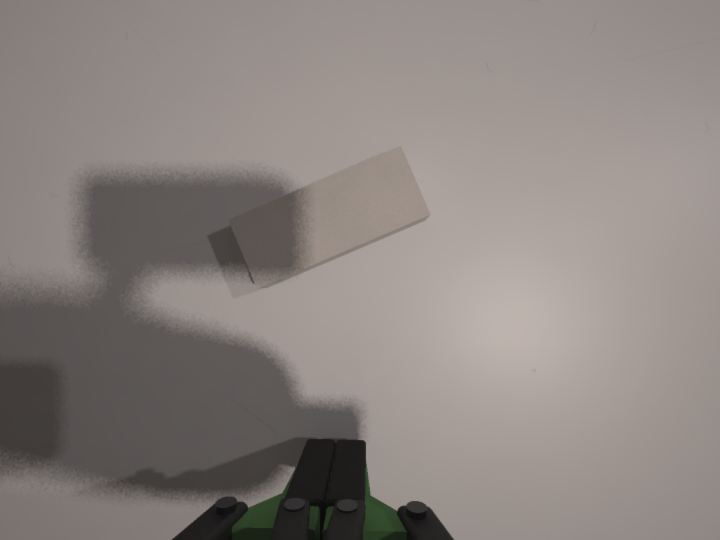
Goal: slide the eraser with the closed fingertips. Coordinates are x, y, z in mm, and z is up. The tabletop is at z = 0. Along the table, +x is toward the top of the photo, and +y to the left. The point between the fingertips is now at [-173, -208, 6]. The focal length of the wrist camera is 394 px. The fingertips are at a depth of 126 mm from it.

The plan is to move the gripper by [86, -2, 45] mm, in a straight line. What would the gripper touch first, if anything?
Nothing
